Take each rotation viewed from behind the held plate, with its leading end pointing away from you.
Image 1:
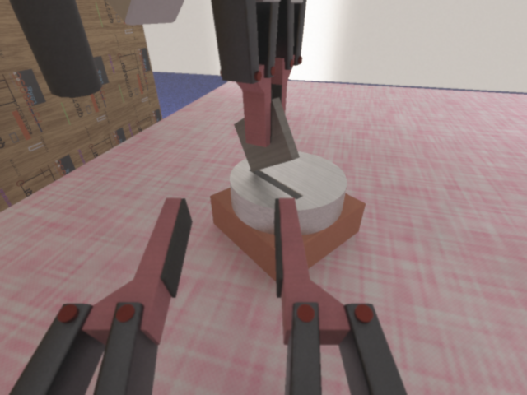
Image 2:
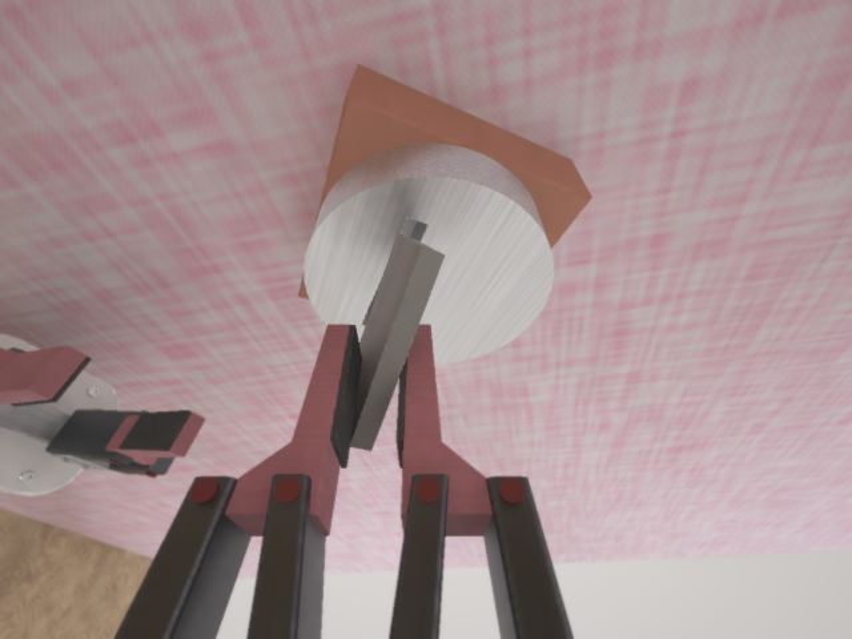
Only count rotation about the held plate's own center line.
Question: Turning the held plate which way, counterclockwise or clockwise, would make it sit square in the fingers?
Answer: counterclockwise
